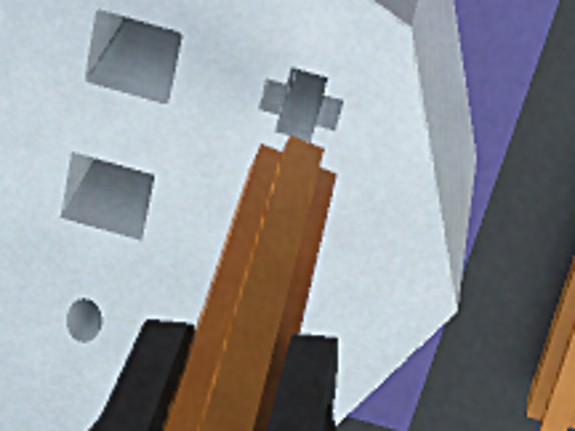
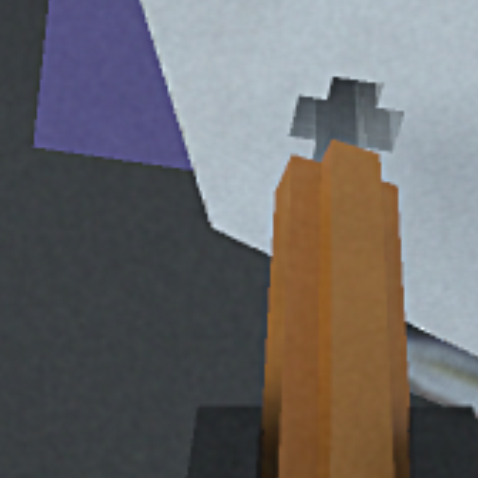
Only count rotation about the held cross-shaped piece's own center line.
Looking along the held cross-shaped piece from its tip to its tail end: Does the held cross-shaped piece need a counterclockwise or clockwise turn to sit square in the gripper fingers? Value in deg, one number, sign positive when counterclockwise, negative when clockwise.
-20

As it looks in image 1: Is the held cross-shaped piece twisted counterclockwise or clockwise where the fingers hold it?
clockwise

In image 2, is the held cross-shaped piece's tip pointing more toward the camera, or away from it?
away

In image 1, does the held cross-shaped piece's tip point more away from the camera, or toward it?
away

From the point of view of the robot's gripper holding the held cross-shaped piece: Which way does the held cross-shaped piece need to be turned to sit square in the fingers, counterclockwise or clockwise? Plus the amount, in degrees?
counterclockwise, 20 degrees
